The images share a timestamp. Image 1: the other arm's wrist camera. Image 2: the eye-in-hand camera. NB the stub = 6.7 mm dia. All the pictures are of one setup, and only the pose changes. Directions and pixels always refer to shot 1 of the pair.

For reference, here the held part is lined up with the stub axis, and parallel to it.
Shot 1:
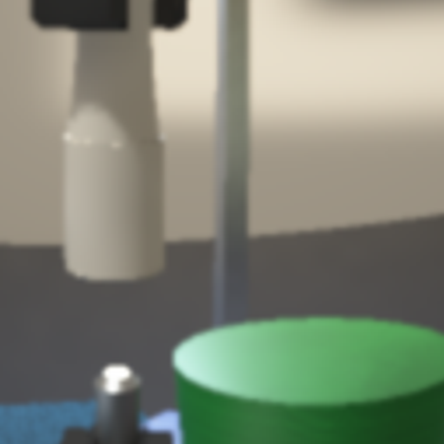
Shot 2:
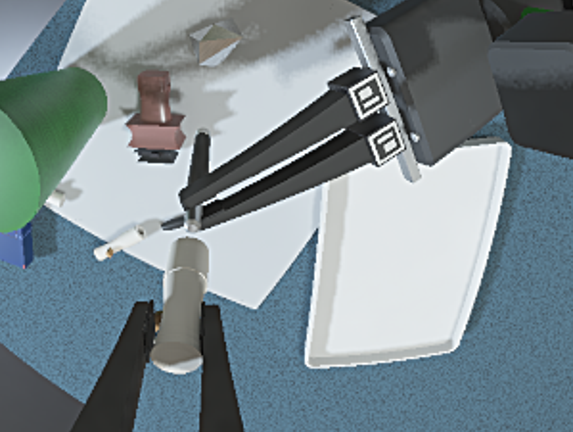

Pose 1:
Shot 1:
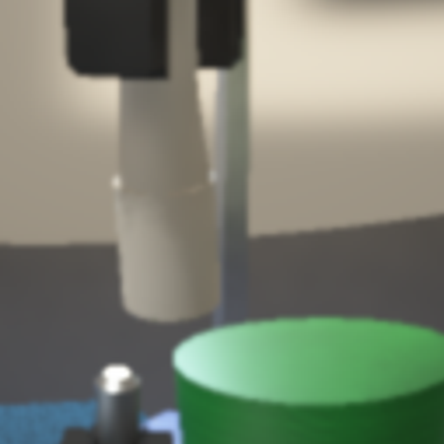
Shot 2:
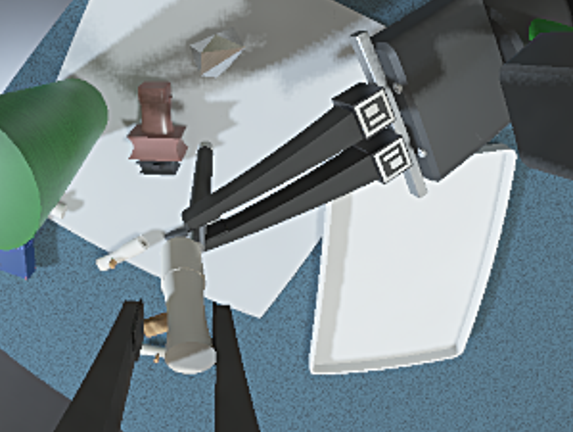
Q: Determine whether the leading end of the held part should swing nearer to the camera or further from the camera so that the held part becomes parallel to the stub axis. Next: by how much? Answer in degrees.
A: nearer, 6°
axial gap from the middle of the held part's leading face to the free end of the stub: 0.0118 m

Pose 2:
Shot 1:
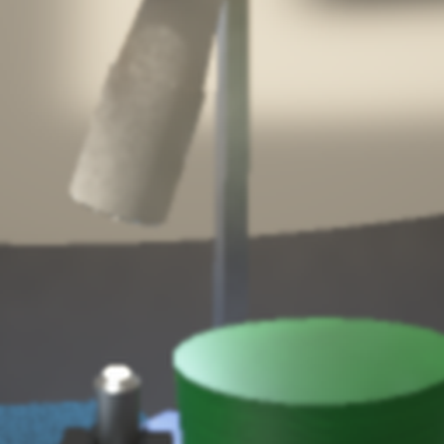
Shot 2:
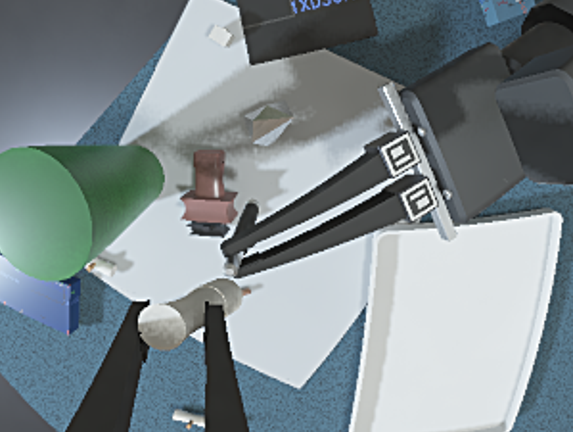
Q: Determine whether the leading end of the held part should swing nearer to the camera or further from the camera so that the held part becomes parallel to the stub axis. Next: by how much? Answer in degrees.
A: further, 1°
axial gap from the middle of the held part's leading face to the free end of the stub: 0.0272 m
